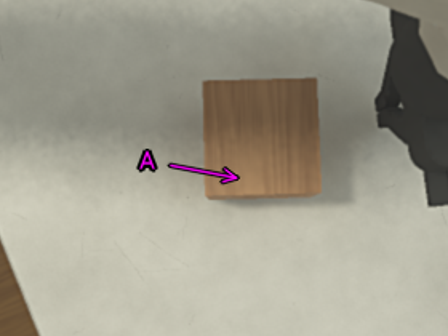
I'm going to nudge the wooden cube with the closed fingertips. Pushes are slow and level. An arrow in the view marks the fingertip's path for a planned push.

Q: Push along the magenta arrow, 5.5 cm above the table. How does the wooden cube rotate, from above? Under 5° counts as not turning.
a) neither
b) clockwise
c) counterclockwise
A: c
